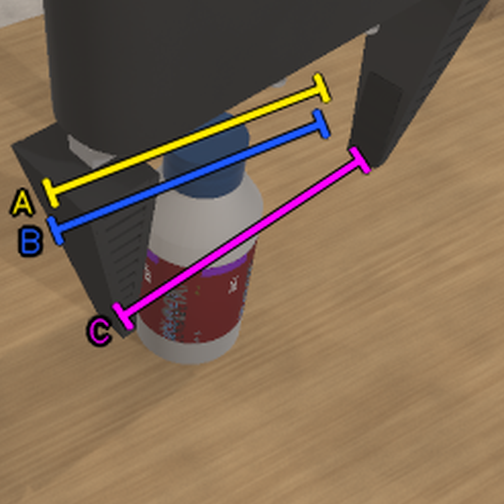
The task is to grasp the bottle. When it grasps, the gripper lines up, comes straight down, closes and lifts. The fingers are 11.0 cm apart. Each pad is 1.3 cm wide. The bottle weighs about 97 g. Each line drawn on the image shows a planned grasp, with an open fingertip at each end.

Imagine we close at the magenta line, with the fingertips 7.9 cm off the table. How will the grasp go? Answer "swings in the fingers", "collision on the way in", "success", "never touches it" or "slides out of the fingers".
never touches it
